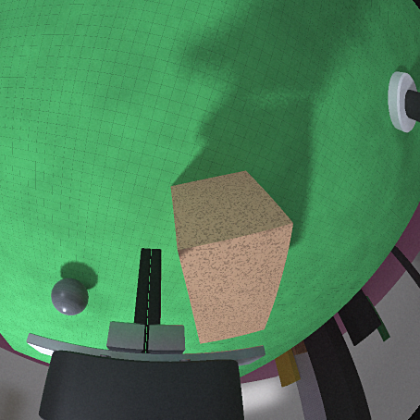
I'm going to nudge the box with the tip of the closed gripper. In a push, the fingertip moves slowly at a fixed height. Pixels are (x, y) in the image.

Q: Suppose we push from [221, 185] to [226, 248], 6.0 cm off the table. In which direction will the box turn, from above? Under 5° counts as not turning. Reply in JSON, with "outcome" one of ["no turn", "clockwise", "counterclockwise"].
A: {"outcome": "no turn"}
